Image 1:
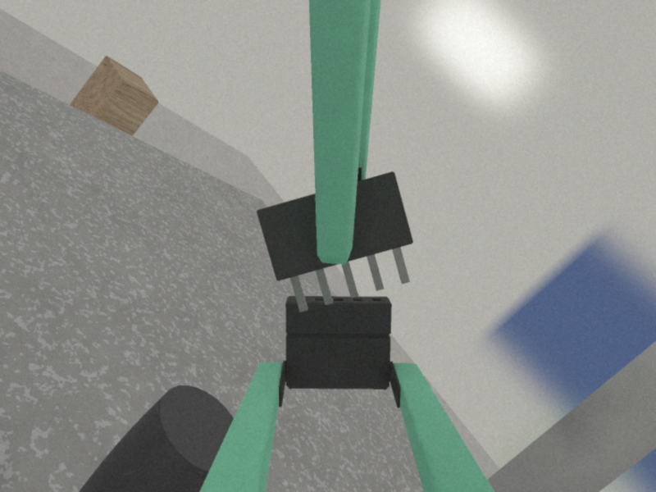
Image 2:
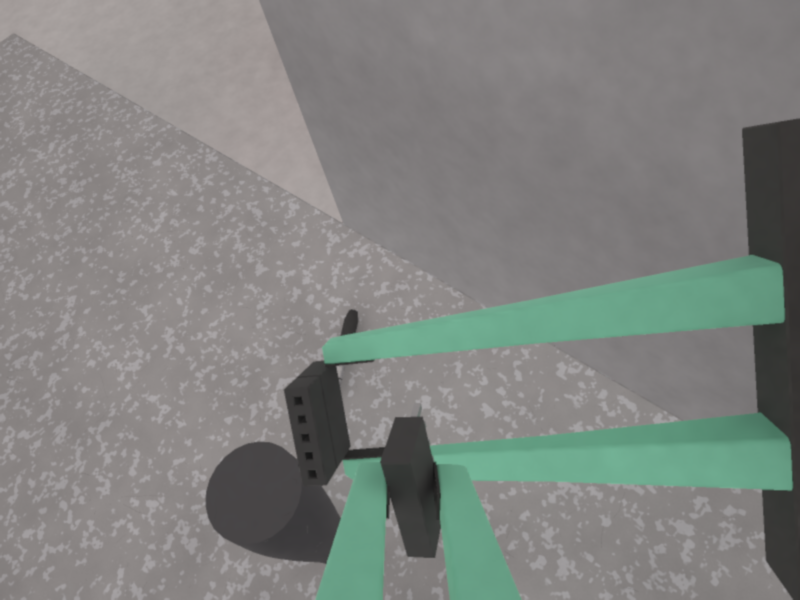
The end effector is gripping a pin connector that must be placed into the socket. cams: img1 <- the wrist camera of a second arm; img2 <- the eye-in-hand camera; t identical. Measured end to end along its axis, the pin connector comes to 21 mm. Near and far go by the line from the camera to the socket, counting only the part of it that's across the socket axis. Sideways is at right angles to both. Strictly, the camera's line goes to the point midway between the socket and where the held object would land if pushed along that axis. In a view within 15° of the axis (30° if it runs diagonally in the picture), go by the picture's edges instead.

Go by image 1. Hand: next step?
Swing the pin connector's rear end 16° right and 3° to the near side, pivoting on its leading end. Move the pin connector 3.6 mm left and 33.8 mm to the far side. Then slide it straight in.
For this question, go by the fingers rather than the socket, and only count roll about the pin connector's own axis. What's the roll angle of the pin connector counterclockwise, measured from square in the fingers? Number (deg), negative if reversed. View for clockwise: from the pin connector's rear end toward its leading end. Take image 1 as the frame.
14
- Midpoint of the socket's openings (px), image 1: (338, 299)
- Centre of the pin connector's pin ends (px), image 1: (354, 296)
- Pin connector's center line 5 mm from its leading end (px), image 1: (347, 271)
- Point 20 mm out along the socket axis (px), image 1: (339, 224)
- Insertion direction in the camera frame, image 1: [-0.01, 0.99, 0.15]
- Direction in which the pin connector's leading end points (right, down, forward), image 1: [0.27, 0.96, 0.07]
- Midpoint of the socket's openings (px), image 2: (305, 438)
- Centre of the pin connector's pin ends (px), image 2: (426, 440)
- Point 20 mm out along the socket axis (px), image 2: (274, 476)
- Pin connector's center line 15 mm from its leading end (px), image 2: (414, 490)
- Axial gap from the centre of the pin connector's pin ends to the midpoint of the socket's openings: 10.0 mm
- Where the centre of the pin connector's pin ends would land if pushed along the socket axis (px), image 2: (432, 423)
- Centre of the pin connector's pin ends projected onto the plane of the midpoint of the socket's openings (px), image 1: (353, 346)
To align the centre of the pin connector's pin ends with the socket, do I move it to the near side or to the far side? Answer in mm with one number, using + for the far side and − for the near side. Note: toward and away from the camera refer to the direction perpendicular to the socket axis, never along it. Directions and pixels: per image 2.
22.3
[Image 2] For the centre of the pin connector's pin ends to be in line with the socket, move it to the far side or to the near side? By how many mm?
Far side, 22.3 mm
